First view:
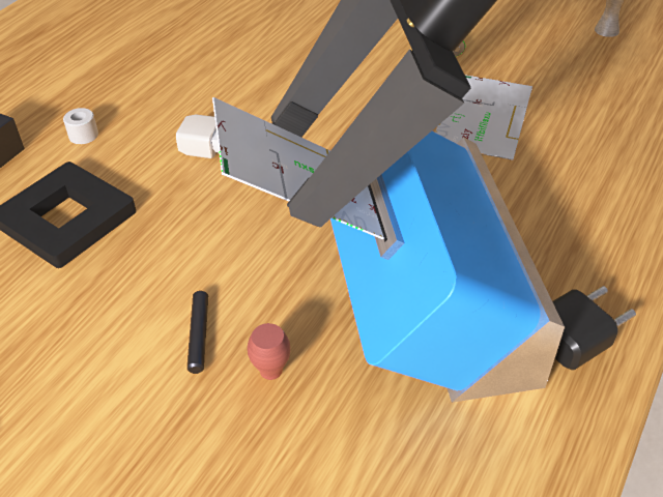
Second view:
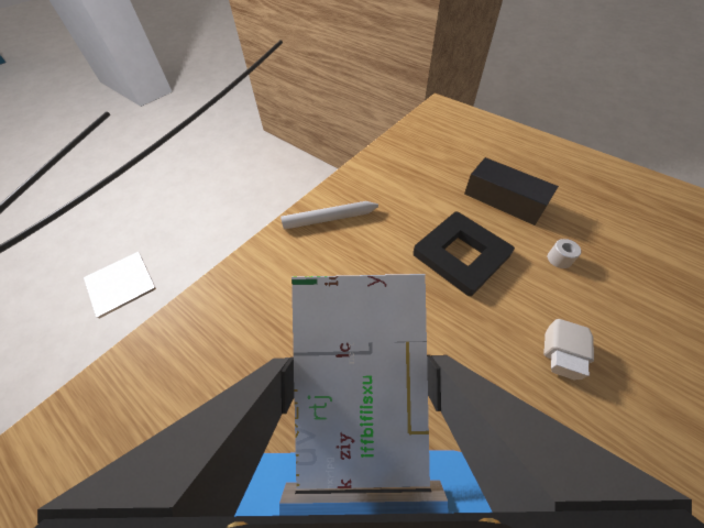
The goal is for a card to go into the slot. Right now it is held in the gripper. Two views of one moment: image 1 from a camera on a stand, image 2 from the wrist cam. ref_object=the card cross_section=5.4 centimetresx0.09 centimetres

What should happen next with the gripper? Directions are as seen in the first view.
It's lined up and straight, so slide it straight in.
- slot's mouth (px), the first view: (374, 201)
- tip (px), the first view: (371, 200)
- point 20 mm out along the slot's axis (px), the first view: (341, 187)
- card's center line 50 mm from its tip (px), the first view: (286, 163)
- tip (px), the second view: (363, 487)
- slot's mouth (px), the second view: (363, 491)
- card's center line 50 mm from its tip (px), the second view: (360, 364)
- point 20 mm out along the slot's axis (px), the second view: (362, 442)
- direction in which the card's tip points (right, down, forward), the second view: [0.02, 1.00, 0.00]
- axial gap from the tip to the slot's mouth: 2 mm
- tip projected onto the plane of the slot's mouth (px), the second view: (363, 491)
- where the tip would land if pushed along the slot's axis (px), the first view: (374, 201)
